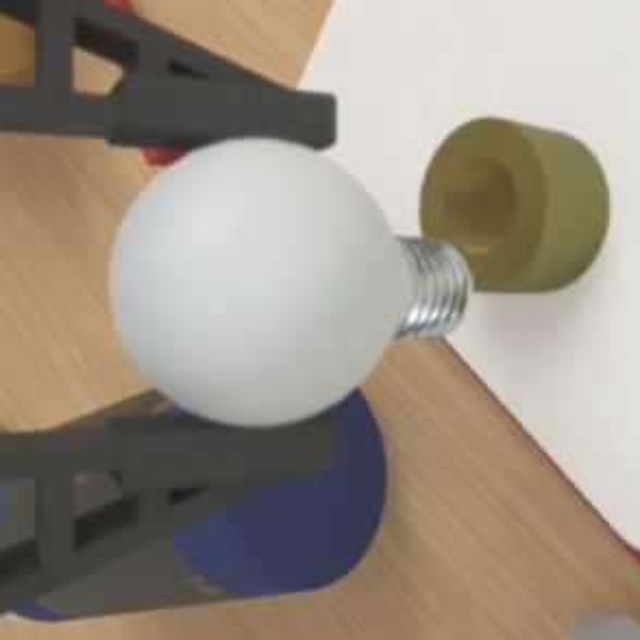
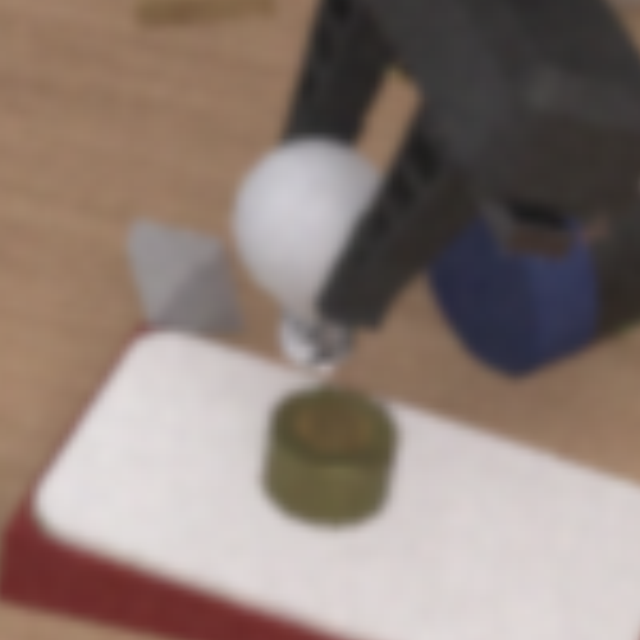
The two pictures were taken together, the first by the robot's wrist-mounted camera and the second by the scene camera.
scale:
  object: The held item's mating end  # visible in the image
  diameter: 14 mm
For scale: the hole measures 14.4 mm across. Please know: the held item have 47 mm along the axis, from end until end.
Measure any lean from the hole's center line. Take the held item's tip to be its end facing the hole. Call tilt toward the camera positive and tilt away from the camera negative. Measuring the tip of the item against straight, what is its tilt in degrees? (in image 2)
-5°

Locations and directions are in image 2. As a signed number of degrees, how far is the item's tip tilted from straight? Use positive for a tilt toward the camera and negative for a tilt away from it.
-5°

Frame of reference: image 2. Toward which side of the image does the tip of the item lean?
Right

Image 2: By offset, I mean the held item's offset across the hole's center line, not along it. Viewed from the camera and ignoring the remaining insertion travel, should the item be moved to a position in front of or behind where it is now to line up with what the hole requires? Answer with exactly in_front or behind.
in_front
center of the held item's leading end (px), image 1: (432, 289)
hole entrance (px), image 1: (478, 204)
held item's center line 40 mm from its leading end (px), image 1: (198, 279)
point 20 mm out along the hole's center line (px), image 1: (376, 193)
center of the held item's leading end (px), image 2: (319, 347)
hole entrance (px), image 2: (334, 427)
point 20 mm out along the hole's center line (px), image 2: (348, 348)
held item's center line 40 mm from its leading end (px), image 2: (313, 189)
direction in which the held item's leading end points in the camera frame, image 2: [0.01, 0.65, 0.76]
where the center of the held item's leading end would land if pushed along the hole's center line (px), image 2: (312, 386)
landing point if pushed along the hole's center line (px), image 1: (481, 289)

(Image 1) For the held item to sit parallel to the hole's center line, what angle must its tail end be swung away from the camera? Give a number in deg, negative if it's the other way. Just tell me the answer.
9

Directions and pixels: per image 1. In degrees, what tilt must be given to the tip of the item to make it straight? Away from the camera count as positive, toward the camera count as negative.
-9°
